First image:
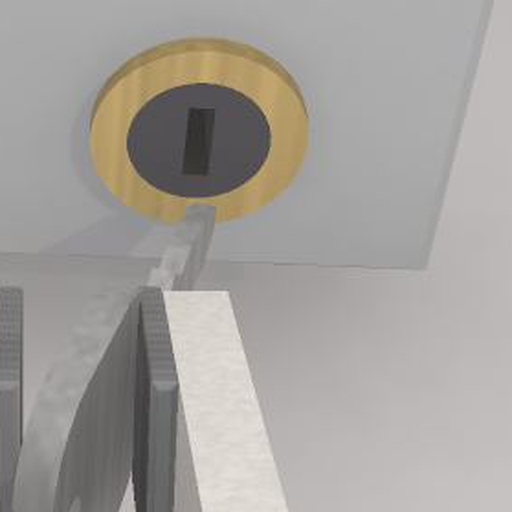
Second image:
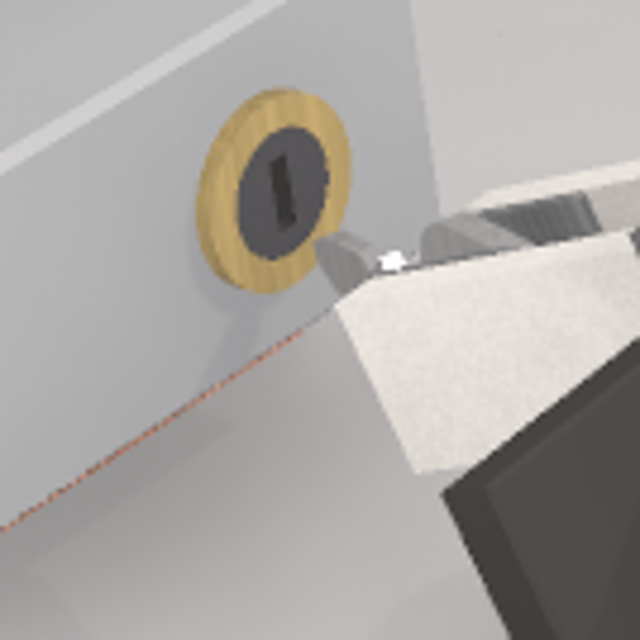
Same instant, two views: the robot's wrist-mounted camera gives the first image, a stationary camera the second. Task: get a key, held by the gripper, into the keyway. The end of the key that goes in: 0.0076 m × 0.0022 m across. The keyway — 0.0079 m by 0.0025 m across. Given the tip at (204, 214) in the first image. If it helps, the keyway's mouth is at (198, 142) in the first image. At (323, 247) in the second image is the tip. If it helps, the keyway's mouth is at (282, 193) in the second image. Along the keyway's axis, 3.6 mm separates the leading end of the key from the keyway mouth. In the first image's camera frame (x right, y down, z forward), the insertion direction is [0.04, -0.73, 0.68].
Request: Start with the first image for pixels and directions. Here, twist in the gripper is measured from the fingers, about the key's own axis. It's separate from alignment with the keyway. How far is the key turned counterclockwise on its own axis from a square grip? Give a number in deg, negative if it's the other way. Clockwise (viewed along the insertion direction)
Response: -1

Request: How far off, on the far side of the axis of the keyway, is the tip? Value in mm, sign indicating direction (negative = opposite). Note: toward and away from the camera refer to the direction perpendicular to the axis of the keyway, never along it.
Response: +5.8

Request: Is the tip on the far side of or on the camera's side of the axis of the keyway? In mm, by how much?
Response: Far side, 5.8 mm

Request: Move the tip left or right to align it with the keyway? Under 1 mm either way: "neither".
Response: neither

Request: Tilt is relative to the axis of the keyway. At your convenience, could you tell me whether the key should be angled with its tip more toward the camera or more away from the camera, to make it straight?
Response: Toward

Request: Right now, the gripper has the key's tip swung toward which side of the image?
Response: Right

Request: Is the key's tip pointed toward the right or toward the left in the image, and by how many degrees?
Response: Toward the right, 17°

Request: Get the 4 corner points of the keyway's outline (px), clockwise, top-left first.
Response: (189, 107), (215, 108), (207, 175), (182, 174)

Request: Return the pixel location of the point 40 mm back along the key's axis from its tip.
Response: (66, 488)

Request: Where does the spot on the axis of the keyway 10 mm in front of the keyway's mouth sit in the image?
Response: (201, 211)

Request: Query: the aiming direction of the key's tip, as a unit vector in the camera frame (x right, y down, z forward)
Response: [0.34, -0.62, 0.71]

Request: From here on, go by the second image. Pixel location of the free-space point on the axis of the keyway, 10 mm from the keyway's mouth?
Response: (357, 215)

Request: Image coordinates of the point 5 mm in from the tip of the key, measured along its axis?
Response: (348, 260)

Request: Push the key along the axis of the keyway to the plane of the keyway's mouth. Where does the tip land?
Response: (296, 239)

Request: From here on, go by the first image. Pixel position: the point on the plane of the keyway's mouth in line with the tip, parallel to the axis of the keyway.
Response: (203, 189)

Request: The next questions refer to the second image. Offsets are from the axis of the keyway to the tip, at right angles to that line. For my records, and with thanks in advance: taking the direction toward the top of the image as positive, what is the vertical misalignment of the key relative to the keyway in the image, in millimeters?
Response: -4.0 mm

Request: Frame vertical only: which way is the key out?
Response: Toward the bottom
